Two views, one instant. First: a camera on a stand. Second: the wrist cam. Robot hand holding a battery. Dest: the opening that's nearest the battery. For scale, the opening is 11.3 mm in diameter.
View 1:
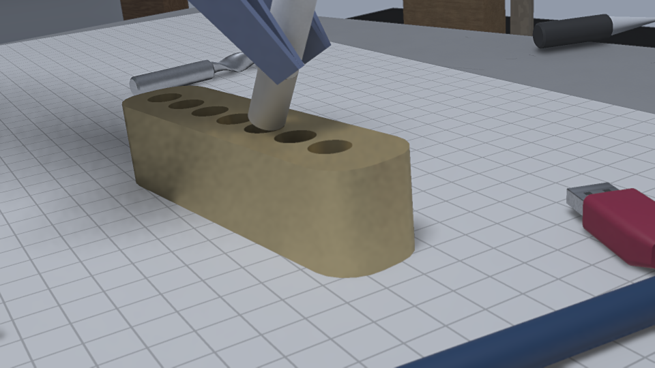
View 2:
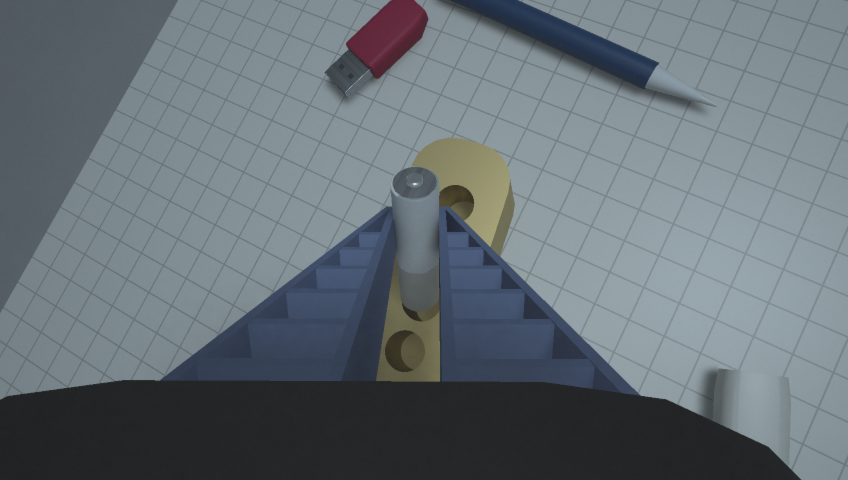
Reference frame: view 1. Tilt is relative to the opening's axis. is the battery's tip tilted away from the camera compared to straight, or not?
yes
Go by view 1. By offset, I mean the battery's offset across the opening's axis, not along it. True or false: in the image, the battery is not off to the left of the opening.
True
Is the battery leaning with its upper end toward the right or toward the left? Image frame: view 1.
Its upper end is leaning toward the right.
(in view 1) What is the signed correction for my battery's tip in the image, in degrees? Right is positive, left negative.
15°
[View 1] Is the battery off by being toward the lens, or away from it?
Toward the lens, 0.6 mm.
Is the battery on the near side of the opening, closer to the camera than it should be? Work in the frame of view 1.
Yes
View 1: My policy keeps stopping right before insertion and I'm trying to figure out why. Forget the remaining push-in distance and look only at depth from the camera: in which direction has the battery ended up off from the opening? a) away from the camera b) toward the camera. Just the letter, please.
b
